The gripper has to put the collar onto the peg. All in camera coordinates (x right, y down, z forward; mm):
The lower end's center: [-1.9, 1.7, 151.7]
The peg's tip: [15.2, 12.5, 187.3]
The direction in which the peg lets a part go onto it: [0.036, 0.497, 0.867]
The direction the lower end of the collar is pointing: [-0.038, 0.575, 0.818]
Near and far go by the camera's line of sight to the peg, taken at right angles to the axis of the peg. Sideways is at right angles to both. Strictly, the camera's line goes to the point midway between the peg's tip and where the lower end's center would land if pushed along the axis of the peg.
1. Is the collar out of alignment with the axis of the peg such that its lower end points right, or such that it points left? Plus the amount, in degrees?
4° left

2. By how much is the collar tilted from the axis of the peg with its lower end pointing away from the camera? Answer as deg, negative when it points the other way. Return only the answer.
-5

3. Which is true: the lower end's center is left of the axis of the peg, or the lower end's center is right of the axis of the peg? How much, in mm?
15.6 mm left

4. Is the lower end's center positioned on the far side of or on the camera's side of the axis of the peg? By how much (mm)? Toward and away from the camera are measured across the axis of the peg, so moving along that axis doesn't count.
8.6 mm to the camera's side
